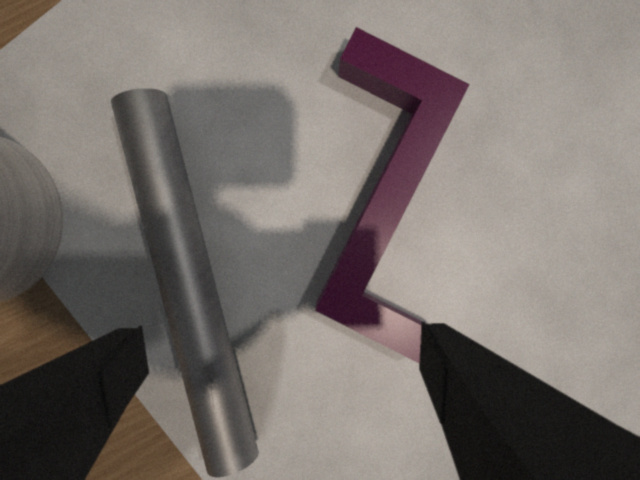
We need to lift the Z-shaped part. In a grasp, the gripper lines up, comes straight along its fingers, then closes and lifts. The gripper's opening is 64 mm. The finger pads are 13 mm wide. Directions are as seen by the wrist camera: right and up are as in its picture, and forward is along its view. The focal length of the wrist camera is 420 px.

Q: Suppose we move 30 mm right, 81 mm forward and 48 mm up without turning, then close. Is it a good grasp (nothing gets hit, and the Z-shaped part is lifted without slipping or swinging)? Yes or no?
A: Yes

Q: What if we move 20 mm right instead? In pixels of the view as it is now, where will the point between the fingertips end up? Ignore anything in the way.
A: (369, 347)

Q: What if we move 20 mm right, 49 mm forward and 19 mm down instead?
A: (351, 366)
